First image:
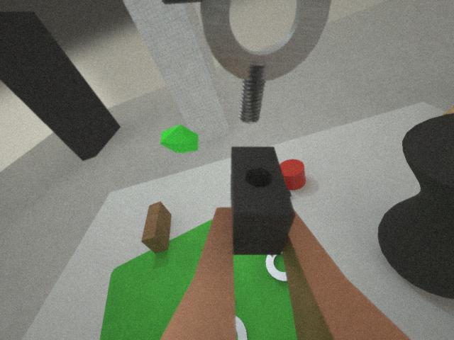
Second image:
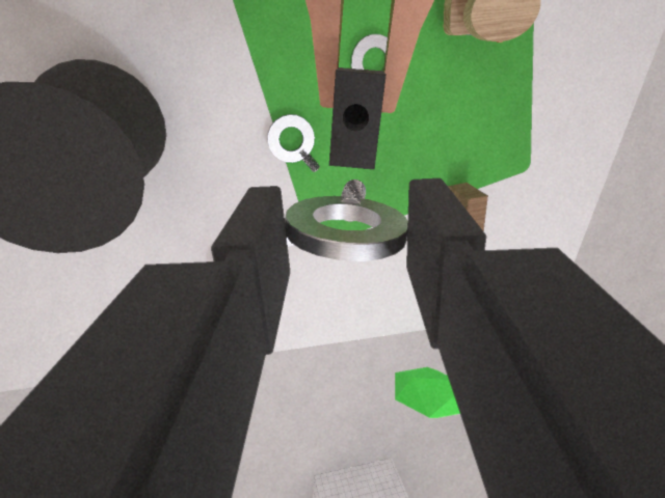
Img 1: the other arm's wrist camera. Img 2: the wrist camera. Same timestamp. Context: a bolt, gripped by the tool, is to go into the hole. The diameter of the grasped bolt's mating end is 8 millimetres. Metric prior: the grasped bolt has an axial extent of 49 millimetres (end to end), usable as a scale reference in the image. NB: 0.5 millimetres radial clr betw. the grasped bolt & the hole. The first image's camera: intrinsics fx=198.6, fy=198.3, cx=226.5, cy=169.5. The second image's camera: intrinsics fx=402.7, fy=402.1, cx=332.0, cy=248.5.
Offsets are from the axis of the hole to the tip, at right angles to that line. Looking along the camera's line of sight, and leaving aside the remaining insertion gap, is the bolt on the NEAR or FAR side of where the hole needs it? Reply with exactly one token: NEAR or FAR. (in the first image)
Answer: FAR
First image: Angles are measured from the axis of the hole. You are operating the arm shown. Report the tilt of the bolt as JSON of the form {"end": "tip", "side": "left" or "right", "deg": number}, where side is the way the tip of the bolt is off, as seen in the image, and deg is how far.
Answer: {"end": "tip", "side": "left", "deg": 3}
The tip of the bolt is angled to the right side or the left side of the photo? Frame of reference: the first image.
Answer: It is angled to the left side.
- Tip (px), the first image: [248, 119]
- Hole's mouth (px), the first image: [258, 177]
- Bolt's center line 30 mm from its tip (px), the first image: [262, 21]
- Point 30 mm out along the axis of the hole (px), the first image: [273, 79]
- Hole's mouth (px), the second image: [355, 117]
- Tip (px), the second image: [354, 189]
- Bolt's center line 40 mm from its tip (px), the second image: [343, 236]
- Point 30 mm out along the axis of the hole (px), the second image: [354, 134]
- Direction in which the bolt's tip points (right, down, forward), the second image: [0.12, -0.44, 0.89]
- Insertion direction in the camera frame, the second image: [0.06, -0.44, 0.89]
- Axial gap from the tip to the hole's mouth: 0.0086 m
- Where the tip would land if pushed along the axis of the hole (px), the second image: [355, 182]
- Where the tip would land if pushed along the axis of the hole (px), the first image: [247, 138]
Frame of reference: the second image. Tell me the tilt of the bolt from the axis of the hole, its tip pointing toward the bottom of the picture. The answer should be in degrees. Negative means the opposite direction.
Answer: 0
